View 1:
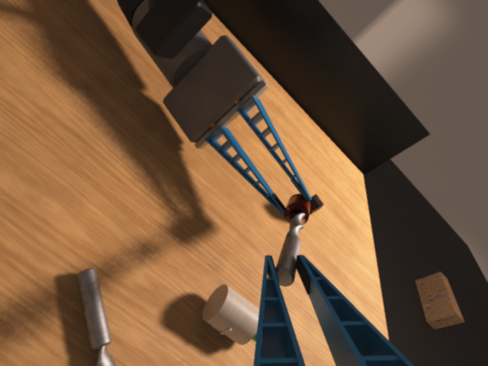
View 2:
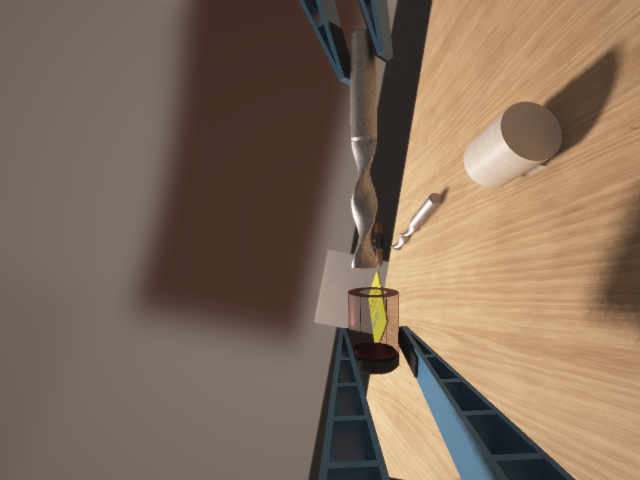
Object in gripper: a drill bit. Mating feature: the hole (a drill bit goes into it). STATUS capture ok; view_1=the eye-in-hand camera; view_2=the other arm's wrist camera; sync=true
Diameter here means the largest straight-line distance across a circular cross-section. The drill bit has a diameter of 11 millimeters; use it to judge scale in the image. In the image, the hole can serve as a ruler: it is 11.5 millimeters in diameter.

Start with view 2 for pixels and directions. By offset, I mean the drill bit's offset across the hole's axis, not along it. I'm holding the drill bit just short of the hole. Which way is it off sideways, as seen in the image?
Left.

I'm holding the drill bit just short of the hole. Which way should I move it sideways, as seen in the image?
Right.
